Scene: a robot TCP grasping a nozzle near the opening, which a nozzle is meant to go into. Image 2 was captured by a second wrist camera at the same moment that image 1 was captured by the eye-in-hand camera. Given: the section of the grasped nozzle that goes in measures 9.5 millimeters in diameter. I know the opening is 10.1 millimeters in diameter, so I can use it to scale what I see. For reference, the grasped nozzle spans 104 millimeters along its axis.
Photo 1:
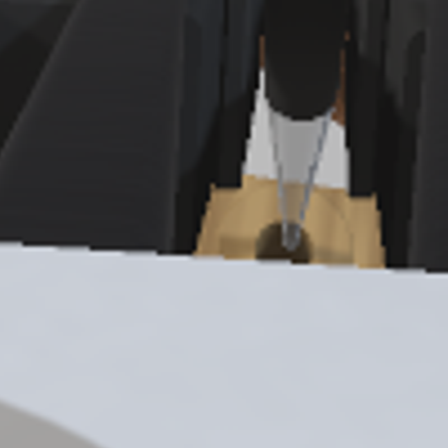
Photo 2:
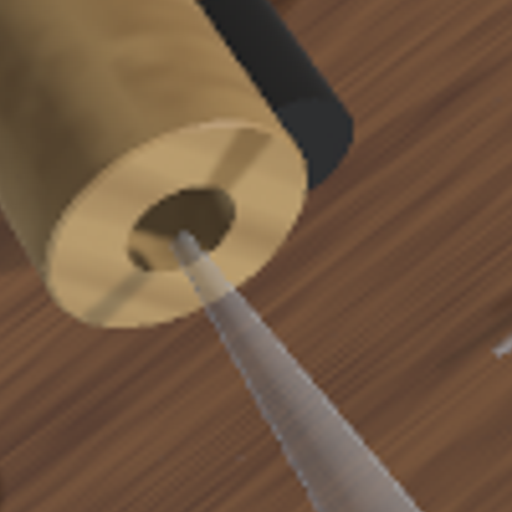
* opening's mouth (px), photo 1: (284, 249)
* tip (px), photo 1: (290, 245)
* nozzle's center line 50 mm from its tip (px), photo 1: (300, 104)
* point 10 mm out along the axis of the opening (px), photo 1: (287, 226)
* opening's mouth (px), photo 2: (181, 229)
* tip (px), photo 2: (181, 241)
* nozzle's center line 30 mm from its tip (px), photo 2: (351, 490)
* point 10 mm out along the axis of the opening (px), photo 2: (232, 310)
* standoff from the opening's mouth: 0.2 mm
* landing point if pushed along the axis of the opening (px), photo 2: (180, 239)
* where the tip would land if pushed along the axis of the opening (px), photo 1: (290, 245)

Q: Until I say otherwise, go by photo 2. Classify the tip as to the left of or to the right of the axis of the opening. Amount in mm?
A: left, 0.6 mm

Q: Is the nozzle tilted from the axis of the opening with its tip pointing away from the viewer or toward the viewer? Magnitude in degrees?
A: 0°

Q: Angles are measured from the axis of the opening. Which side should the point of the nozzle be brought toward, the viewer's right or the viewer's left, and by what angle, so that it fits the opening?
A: The viewer's right, 2°

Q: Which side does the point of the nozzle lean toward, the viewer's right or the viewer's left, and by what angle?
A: The viewer's left, 2°

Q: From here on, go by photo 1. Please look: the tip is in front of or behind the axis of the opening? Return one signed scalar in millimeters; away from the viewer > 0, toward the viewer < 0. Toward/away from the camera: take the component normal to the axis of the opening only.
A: 0.8

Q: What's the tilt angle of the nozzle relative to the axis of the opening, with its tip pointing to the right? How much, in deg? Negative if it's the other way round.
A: 2

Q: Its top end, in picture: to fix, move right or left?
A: right

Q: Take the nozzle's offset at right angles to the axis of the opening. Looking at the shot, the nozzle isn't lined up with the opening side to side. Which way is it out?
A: Right

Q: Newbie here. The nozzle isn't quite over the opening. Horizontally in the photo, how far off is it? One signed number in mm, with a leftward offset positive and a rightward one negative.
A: -1.0 mm
